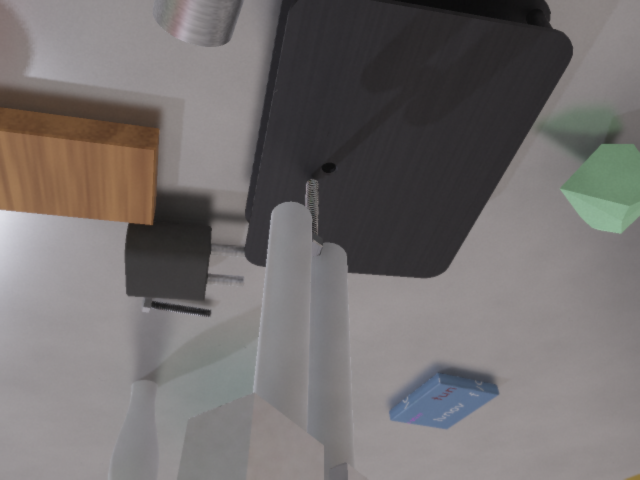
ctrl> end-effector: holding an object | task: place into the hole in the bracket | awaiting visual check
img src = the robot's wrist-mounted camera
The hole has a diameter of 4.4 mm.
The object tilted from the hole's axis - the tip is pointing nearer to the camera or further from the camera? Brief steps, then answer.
If it were straight, the object would be seen about 44° from end-on
It's seen about 37° from end-on
Its rear end leans 44 - 37 = 7° nearer to the camera, so its tip points further from the camera
=> further

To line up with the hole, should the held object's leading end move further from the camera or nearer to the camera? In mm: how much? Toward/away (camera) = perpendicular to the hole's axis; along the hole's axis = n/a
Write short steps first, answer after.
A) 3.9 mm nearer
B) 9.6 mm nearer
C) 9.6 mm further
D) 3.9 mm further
Tip at (312, 183), hole at (329, 169)
Gap along the axis ≈ 1.7 mm
Pushed straight in, it lands at (312, 180)
Its miss has a component of 9.1 px further from the camera
Scale that way ≈ 2.32 px/mm
Offset = 9.1 / 2.32 = 3.9 mm
=> A

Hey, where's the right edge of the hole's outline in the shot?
(336, 168)

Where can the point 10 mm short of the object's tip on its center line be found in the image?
(311, 204)

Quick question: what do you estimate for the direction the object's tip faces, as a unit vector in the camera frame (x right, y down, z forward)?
[-0.01, -0.67, 0.74]

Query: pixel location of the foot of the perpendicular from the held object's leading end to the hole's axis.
(329, 172)
